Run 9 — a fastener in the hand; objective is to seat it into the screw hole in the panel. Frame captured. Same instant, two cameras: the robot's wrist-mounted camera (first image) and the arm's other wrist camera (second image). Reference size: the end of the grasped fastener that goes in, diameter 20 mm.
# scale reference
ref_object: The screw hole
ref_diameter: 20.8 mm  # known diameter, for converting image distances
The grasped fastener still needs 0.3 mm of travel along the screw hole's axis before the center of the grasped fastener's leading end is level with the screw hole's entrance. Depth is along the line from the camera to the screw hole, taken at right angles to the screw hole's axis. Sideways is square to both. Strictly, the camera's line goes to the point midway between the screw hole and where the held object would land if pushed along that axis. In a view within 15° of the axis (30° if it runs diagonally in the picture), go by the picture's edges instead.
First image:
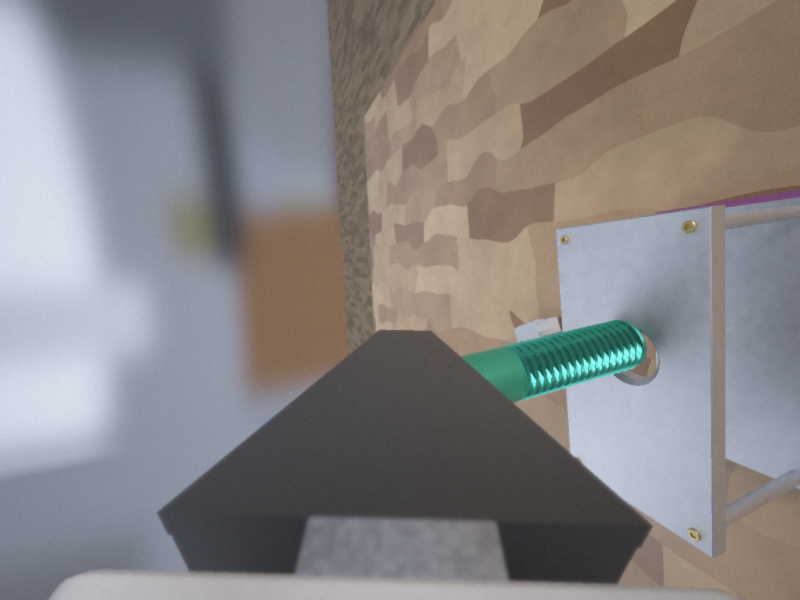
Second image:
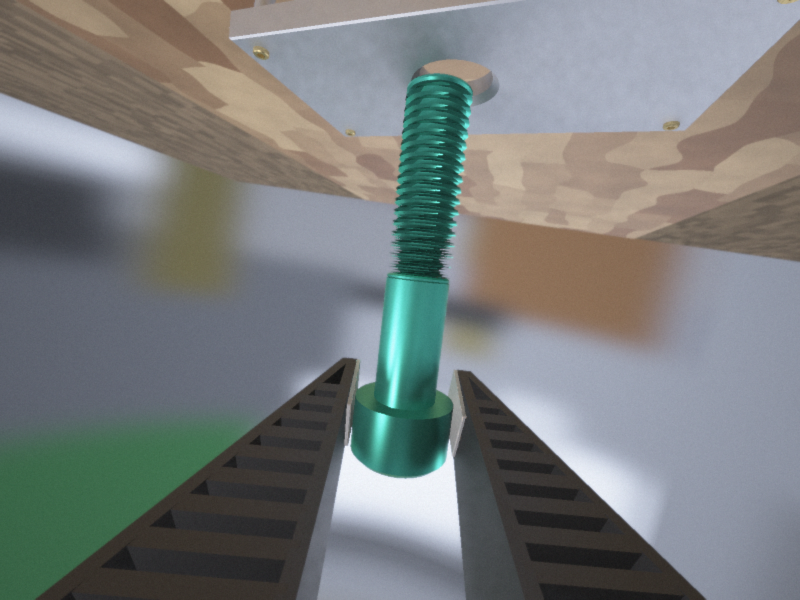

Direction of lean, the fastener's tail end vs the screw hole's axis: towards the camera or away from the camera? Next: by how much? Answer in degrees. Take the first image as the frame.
1° away
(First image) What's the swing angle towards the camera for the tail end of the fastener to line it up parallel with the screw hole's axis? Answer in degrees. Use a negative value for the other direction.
1
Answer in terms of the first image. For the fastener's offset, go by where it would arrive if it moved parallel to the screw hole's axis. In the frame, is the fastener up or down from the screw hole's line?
It's up from the line in the frame.
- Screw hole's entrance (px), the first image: (627, 354)
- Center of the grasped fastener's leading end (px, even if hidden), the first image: (624, 343)
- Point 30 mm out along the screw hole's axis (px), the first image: (569, 371)
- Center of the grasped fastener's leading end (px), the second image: (439, 90)
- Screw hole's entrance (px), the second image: (454, 86)
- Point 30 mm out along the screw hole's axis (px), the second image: (441, 193)
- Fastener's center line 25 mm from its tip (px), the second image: (429, 178)
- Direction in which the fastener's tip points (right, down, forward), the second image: [0.11, -0.99, -0.10]
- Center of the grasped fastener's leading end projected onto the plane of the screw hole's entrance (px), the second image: (440, 89)
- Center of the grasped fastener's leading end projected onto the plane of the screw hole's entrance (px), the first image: (624, 343)
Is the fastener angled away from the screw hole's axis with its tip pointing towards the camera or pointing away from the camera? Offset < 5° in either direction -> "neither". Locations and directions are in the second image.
neither
